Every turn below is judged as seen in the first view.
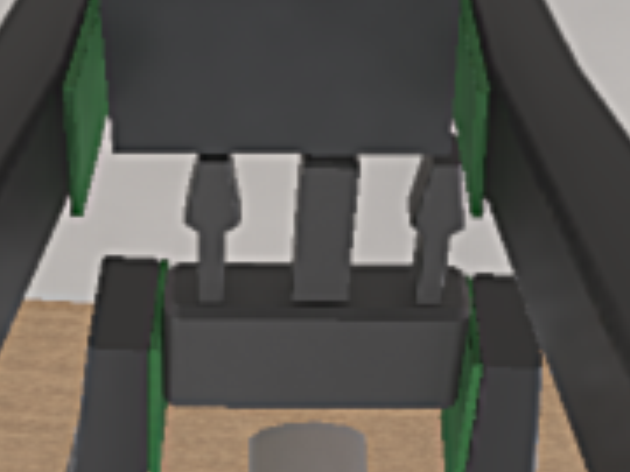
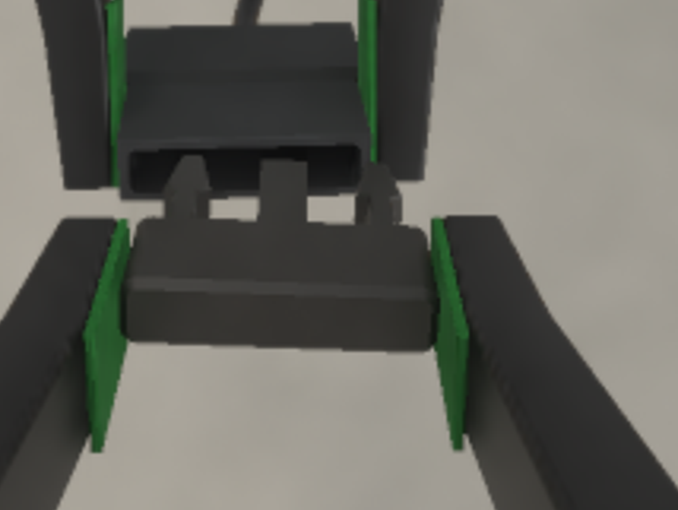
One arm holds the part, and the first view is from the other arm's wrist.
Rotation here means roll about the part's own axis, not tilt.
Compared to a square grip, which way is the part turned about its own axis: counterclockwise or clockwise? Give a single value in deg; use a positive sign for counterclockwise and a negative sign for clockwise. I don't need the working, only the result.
3
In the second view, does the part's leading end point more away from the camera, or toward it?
away
